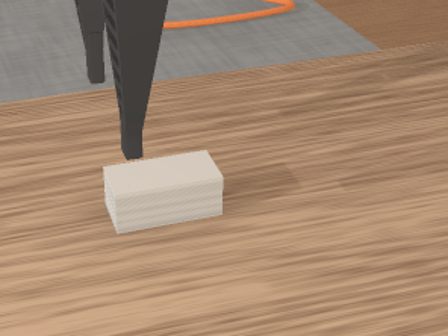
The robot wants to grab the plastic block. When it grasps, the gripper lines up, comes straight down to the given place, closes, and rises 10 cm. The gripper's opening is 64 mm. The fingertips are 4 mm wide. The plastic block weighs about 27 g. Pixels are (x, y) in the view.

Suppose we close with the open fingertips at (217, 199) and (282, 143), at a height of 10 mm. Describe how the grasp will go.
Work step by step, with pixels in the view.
Way in: a finger hits the plastic block at (212, 177).
Answer: A finger hits the plastic block on the way in.
